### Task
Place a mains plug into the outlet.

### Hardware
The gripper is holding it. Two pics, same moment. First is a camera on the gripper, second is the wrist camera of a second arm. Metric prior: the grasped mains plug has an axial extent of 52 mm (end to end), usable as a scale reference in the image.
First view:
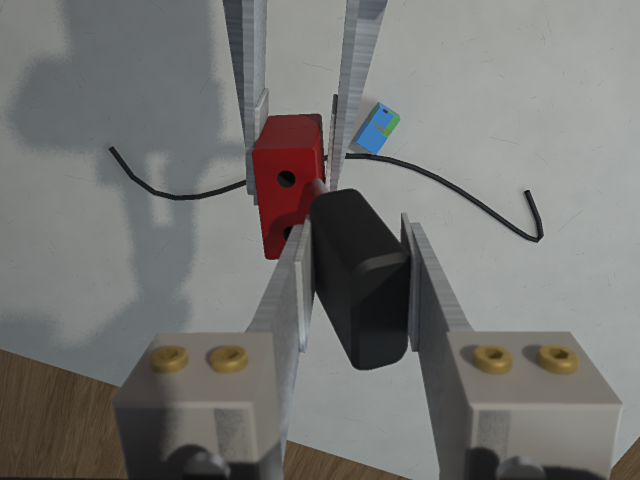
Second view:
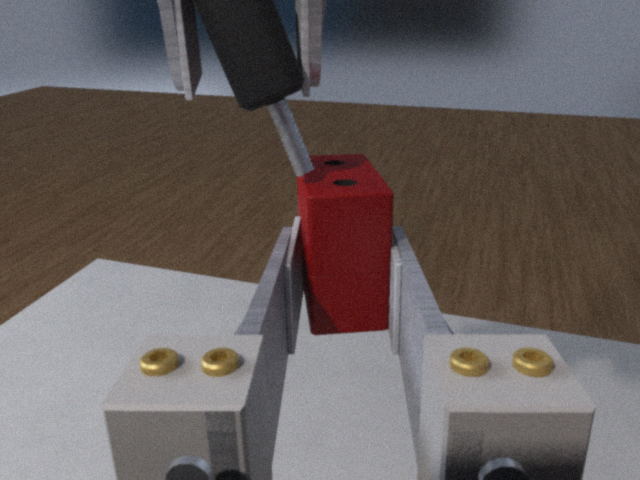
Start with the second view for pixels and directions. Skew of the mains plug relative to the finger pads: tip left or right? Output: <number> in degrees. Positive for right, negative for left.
20
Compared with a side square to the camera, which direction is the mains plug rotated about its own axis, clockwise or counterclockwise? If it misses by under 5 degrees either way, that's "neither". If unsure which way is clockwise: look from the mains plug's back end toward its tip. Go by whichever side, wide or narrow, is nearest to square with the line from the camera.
neither
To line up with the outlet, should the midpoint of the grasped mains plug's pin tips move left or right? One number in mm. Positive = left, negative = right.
-8.7
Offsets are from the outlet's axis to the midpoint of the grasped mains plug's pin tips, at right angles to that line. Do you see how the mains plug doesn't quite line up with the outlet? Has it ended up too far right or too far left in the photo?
It's ended up too far left.
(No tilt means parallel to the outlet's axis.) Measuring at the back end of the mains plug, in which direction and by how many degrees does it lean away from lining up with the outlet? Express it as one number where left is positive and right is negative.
+21°
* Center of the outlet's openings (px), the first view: (288, 207)
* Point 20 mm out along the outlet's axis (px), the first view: (281, 239)
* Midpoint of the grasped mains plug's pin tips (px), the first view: (316, 211)
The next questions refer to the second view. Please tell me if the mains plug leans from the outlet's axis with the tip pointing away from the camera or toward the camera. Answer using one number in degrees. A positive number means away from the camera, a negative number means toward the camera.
-3
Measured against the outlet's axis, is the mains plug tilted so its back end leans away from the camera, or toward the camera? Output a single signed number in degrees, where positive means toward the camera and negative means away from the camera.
-3
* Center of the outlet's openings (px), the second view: (339, 172)
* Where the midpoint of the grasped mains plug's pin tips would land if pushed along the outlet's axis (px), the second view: (304, 172)
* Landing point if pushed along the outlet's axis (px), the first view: (316, 209)
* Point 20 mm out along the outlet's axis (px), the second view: (338, 88)
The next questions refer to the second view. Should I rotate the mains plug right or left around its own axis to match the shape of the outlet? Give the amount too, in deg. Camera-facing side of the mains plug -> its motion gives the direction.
1 degree right
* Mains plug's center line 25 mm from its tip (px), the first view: (344, 256)
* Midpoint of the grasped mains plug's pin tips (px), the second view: (304, 166)
